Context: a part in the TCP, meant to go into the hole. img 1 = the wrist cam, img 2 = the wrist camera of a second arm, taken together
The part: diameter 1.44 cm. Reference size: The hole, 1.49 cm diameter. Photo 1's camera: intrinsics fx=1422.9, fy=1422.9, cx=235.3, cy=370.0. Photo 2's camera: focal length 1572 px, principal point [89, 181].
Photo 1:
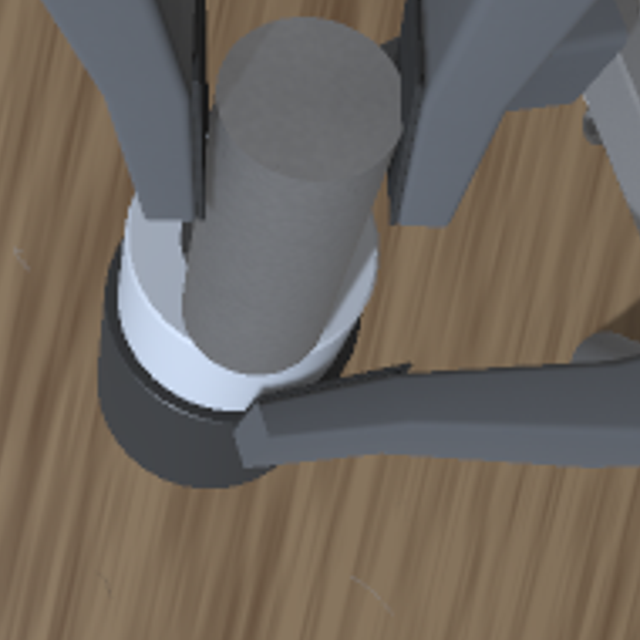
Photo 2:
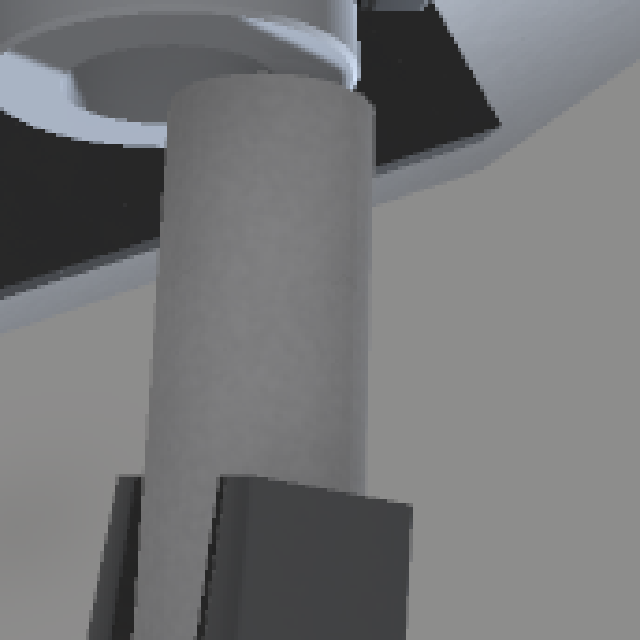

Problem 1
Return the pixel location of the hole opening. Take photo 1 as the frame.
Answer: [254, 240]
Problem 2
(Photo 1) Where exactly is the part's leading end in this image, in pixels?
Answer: [253, 308]
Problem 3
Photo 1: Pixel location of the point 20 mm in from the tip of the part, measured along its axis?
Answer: [280, 210]
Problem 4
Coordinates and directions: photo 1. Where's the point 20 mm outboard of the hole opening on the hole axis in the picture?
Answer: [284, 150]
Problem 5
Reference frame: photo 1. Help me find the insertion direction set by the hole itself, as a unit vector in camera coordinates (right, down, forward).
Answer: [-0.12, 0.31, 0.94]
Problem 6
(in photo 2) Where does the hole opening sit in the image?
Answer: [168, 87]
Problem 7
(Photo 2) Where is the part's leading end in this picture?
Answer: [270, 112]
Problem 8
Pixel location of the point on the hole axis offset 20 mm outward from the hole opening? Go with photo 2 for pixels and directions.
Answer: [171, 371]
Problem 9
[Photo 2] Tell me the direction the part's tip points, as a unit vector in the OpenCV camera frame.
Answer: [0.08, -0.95, 0.31]
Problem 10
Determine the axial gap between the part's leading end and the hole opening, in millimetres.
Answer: 0.9
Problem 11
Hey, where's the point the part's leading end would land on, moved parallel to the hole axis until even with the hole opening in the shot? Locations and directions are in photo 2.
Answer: [270, 99]
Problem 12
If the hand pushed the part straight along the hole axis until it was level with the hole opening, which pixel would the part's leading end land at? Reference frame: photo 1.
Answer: [252, 311]
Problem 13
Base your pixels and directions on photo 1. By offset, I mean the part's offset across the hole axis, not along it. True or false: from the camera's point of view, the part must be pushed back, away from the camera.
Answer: True
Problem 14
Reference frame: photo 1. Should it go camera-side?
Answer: No.
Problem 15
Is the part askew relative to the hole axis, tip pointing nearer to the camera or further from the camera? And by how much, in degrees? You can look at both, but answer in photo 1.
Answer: 3.5° nearer
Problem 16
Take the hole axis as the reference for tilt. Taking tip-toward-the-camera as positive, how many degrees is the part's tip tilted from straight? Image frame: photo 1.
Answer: 3.5 degrees
